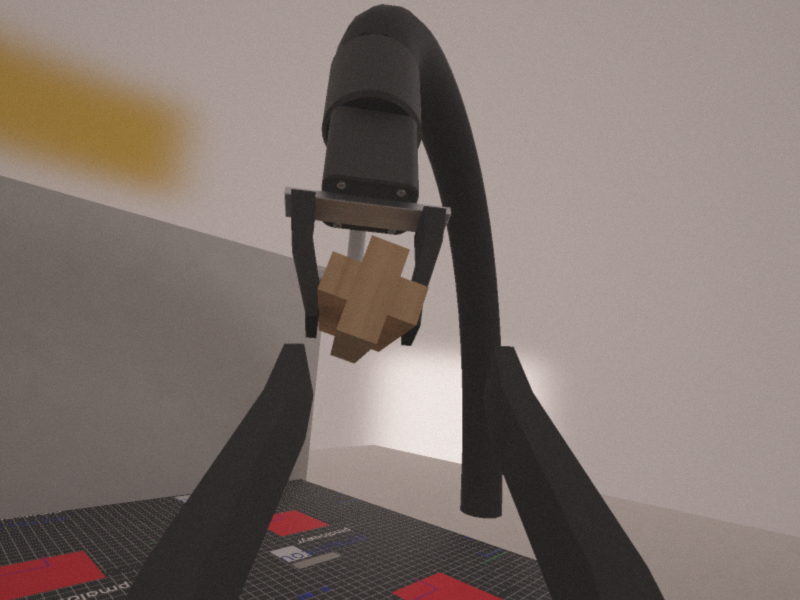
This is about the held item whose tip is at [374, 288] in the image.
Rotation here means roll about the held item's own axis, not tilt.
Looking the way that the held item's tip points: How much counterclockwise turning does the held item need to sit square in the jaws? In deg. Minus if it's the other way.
-15
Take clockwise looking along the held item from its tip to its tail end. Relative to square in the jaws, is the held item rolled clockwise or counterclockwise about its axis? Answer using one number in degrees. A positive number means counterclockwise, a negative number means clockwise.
-15
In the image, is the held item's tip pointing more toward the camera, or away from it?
toward
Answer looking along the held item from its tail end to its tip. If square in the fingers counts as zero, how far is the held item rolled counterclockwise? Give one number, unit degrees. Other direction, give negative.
15
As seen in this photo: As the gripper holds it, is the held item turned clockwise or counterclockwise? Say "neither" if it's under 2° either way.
clockwise
